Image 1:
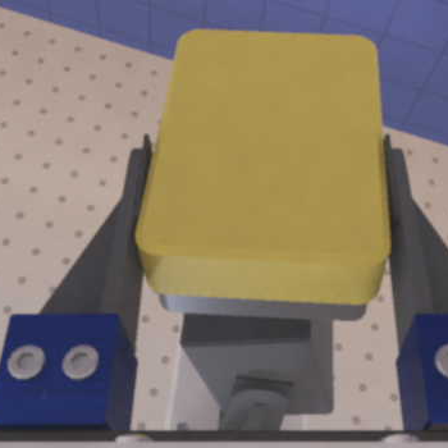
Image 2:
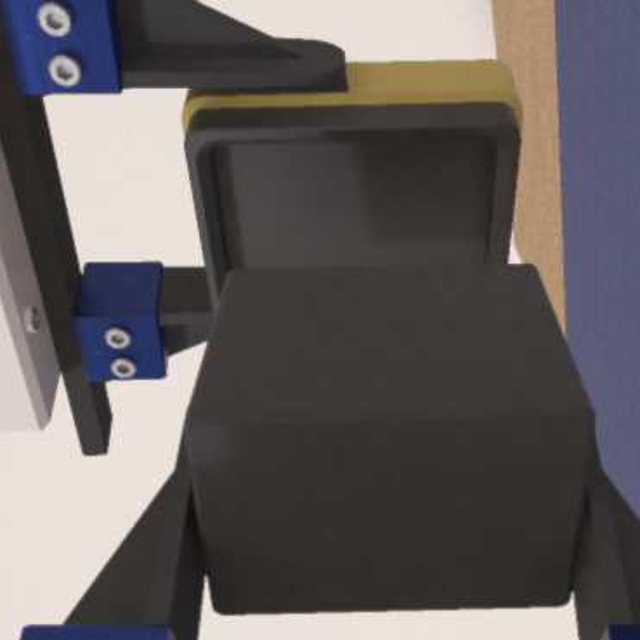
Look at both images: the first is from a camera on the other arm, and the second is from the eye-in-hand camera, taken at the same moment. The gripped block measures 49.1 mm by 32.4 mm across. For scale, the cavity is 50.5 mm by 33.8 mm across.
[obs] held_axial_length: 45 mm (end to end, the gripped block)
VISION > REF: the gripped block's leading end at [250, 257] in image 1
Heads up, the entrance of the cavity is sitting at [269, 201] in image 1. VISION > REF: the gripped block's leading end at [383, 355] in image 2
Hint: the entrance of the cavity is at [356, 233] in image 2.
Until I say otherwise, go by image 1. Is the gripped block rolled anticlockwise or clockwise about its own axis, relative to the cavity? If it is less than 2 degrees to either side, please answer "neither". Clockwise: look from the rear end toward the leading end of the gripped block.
neither

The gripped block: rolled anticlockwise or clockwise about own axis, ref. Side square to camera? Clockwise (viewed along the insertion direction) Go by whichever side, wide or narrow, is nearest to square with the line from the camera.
anticlockwise

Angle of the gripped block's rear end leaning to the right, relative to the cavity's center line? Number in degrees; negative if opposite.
11.6

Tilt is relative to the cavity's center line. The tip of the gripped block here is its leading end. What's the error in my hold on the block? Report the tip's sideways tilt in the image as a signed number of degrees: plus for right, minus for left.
-11.6°

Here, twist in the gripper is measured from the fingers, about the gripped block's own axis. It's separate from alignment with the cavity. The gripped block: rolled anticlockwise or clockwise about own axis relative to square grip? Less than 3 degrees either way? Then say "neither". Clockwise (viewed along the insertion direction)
neither

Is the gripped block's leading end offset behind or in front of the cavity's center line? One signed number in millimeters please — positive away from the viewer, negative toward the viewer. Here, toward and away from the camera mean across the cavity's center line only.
4.4

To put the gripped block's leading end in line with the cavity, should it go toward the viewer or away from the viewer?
toward

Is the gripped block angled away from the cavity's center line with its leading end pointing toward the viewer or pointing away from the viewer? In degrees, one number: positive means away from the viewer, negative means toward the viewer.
1.3

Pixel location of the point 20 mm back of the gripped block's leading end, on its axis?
[265, 296]

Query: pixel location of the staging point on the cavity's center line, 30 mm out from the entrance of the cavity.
[268, 273]

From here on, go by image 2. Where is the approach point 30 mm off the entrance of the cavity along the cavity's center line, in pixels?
[358, 335]

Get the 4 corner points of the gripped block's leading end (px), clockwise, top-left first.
[231, 272], [532, 266], [518, 429], [250, 435]

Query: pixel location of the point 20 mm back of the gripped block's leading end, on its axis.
[386, 418]

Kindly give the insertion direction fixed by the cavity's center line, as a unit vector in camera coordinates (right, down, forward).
[-0.03, -0.72, 0.69]

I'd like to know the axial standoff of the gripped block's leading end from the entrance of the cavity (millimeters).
29.0

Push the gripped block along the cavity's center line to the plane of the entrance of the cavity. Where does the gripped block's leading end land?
[378, 256]

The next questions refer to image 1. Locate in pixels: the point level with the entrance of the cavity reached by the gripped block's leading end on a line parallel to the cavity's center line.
[248, 186]

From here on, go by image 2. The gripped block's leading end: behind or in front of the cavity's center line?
behind
